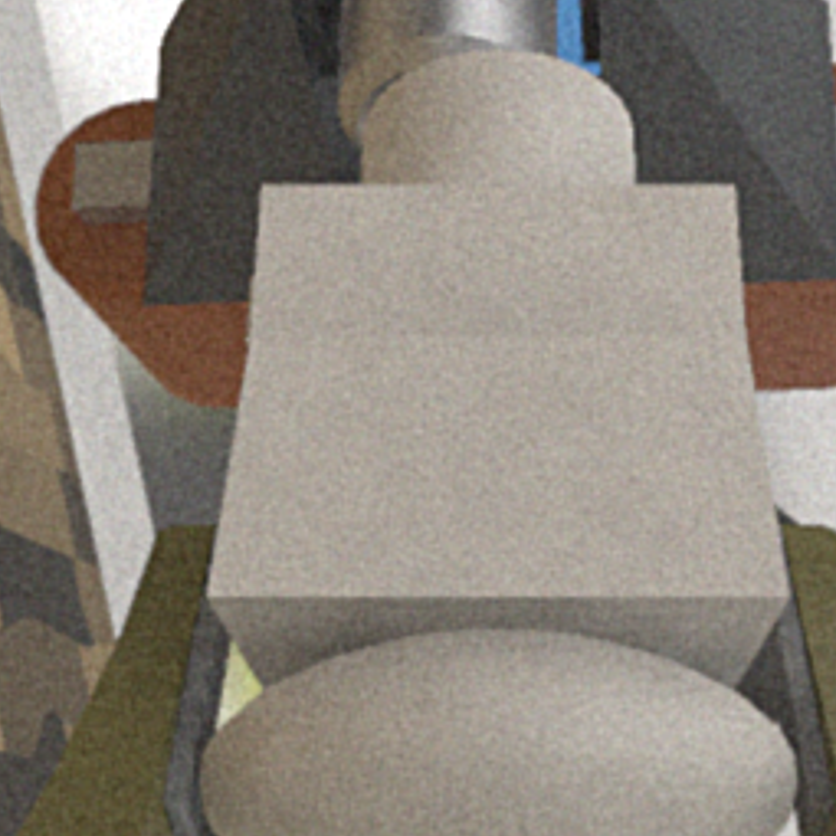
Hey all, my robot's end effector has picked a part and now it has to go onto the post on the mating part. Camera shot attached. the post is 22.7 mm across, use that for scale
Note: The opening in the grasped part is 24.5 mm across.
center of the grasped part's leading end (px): (498, 143)
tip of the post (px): (448, 129)
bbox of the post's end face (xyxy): [357, 66, 539, 185]
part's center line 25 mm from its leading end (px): (498, 360)
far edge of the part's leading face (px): (495, 223)
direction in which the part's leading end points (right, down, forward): [0.00, -0.94, 0.35]
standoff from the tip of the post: 2 mm
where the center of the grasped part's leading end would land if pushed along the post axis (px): (498, 125)
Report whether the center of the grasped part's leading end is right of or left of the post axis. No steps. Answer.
right
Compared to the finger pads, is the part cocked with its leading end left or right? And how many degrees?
0.0°
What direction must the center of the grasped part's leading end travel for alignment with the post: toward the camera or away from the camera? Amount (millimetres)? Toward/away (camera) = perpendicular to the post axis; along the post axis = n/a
away, 1 mm
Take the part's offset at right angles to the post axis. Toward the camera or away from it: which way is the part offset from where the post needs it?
Toward
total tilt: 0.0°
